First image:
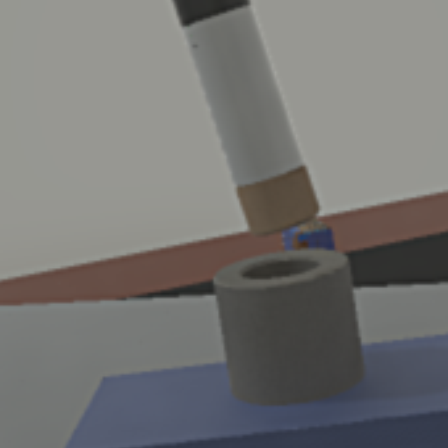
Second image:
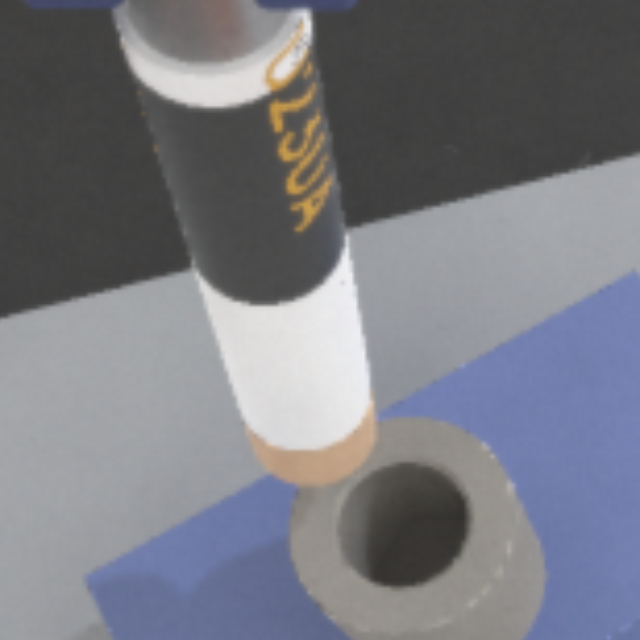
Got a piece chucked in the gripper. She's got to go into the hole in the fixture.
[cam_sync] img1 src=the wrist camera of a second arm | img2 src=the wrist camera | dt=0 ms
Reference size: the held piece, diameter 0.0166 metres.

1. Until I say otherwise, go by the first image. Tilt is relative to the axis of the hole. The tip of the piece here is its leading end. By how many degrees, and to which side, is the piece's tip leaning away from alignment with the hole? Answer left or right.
10 degrees, right

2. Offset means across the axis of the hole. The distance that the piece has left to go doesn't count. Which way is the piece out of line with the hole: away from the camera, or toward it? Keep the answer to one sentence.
It is out of line toward the camera.

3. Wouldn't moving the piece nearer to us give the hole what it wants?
No
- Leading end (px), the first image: [286, 224]
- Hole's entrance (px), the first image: [280, 267]
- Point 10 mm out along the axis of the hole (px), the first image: [274, 225]
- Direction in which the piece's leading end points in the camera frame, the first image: [0.32, 0.95, 0.04]
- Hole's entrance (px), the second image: [401, 522]
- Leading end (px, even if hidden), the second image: [314, 432]
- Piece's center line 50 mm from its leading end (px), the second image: [265, 231]
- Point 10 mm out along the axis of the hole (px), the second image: [384, 498]
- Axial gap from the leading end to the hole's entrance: 12.3 mm
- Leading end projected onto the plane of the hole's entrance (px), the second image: [338, 464]
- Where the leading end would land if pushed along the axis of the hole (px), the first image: [294, 278]
